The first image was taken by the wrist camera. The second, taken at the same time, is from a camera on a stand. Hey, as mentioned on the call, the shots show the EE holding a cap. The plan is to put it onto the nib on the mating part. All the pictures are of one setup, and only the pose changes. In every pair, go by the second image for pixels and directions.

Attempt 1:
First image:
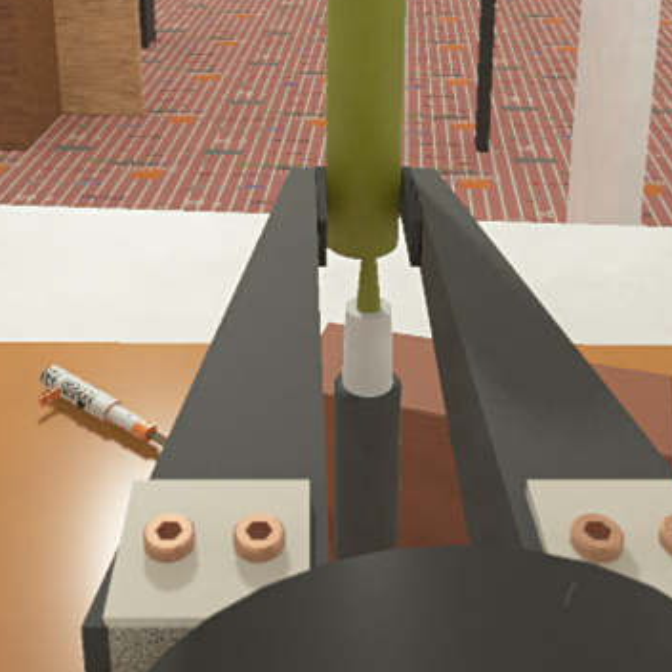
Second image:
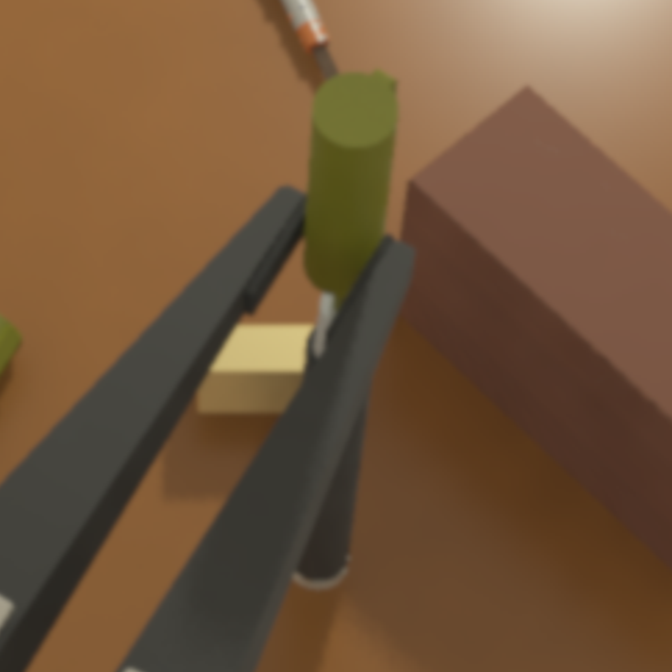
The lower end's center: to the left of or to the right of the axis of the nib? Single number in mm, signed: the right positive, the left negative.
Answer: -1
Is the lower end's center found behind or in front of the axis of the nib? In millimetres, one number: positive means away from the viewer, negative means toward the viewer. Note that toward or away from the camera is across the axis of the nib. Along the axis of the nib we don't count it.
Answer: 1
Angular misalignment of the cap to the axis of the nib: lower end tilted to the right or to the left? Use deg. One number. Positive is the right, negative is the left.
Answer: 0.3
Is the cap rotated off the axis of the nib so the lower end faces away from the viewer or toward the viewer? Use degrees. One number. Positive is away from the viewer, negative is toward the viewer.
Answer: 2.2
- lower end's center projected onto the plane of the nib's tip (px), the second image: (341, 270)

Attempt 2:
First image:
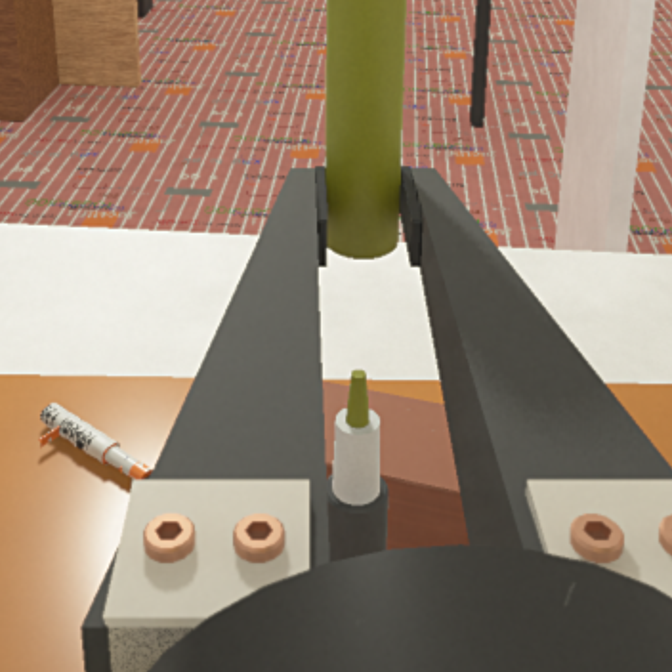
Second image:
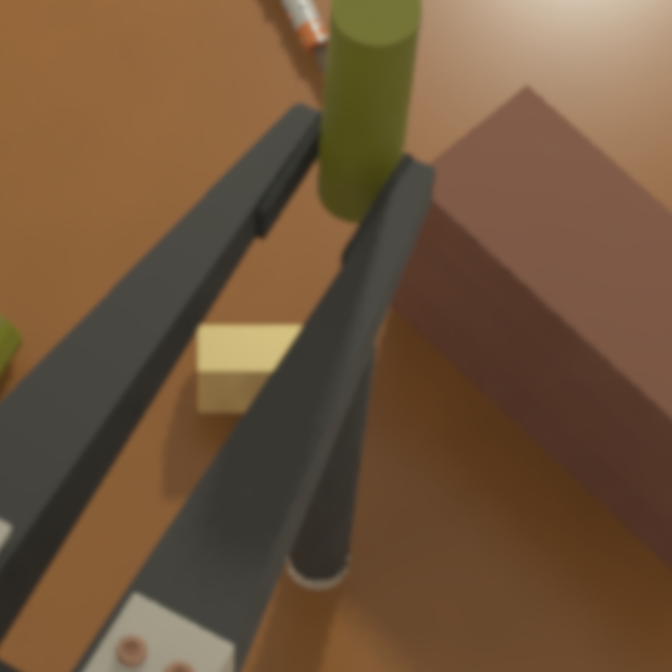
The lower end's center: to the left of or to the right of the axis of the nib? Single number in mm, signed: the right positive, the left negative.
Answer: 0
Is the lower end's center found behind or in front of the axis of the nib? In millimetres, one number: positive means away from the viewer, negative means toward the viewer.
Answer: 0
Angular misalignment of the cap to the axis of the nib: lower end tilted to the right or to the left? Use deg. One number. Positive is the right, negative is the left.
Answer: 0.0
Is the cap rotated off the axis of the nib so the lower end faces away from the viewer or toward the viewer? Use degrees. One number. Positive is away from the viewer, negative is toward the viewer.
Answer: 0.0
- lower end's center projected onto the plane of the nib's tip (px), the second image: (348, 273)
